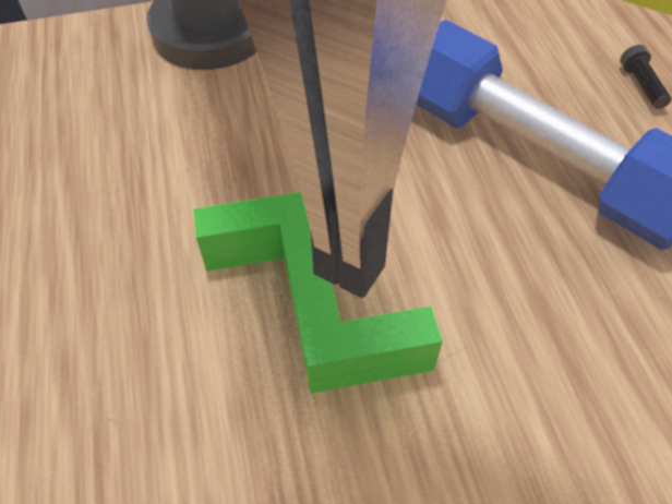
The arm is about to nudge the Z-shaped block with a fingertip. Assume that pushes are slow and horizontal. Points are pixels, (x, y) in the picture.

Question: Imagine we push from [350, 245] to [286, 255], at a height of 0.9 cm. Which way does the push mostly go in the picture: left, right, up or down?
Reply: left

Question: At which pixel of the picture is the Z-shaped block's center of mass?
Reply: [310, 287]

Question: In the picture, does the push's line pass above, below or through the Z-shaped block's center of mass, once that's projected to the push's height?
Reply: Above it

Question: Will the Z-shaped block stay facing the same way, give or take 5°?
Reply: No.
